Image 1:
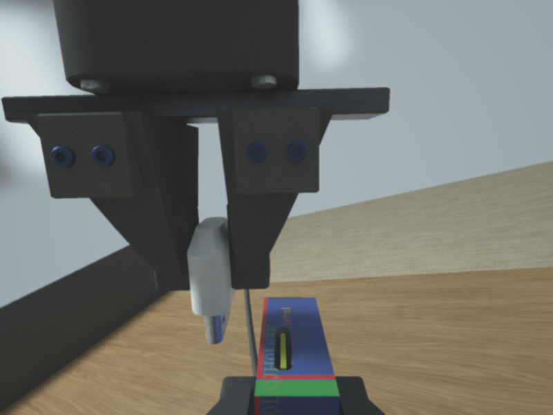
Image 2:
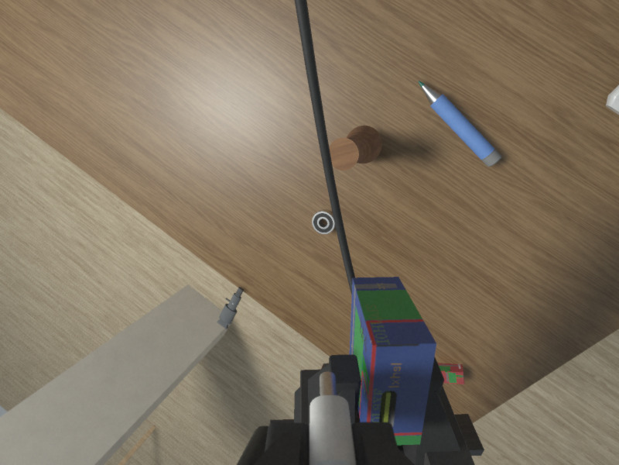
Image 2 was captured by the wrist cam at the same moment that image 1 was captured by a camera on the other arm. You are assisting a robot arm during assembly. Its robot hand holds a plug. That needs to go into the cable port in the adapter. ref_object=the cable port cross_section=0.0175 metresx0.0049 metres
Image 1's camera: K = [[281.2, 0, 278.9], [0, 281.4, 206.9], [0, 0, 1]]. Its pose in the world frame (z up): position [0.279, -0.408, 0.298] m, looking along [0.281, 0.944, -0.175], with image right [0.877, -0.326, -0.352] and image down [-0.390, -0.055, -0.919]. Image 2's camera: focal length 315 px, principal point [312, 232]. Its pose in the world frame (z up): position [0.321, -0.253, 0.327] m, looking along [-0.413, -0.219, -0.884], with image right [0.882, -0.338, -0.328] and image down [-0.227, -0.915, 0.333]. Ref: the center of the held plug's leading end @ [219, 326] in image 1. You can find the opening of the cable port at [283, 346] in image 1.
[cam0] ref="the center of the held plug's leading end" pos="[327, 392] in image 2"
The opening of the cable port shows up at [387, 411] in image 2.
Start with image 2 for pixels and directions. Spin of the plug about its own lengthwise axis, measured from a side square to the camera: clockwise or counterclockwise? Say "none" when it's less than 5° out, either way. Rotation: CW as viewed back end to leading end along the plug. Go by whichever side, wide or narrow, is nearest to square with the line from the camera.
none
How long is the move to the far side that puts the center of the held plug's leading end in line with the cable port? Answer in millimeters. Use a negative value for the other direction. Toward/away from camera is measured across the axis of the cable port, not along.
12.3
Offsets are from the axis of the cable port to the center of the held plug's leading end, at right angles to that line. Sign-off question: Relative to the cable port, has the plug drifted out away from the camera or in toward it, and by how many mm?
In toward the camera, 12.3 mm
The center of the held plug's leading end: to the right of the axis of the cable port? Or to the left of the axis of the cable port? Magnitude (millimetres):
left, 17.7 mm
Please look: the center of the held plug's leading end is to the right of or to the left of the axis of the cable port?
left
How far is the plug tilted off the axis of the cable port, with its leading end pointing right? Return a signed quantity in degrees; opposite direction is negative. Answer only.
1
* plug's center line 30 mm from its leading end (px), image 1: [212, 233]
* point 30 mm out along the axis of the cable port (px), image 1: [283, 243]
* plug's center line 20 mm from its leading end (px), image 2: [330, 459]
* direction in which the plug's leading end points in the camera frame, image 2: [0.00, -0.36, 0.93]
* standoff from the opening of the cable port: 0.2 mm
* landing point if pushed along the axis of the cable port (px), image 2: [327, 392]
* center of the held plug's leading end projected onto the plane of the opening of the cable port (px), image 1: [219, 326]
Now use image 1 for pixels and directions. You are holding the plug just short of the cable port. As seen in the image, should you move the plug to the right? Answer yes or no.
Yes
